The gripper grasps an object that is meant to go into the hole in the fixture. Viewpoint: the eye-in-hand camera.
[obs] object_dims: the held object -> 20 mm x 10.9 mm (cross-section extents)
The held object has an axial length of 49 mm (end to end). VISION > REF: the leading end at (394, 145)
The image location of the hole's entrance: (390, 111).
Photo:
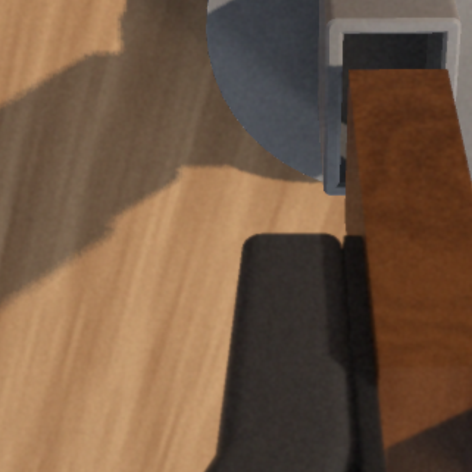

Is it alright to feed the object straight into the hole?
Yes. It's lined up and straight, so slide it straight in.
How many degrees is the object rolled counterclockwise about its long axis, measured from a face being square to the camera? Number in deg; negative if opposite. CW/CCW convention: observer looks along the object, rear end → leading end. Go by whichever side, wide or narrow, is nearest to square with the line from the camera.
-9
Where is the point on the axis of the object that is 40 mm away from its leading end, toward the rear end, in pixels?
(428, 381)
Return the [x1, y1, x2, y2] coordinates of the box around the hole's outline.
[339, 34, 443, 184]
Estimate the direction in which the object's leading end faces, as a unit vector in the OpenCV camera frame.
[0.01, -0.54, 0.84]
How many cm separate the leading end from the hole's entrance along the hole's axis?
0.7 cm
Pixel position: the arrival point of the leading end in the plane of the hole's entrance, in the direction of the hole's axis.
(389, 111)
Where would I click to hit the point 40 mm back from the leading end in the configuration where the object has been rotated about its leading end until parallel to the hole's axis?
(428, 380)
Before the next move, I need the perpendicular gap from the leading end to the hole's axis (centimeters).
0.0 cm
